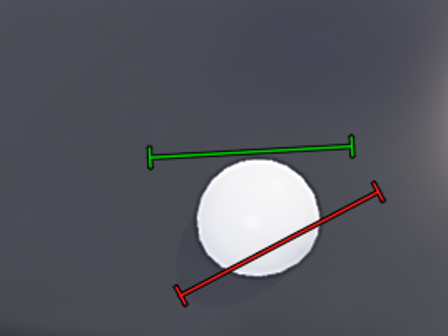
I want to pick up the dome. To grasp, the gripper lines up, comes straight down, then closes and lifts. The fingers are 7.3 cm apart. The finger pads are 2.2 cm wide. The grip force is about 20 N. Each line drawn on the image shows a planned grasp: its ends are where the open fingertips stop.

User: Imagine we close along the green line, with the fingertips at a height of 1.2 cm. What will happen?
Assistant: It slips out of the fingers as they lift.
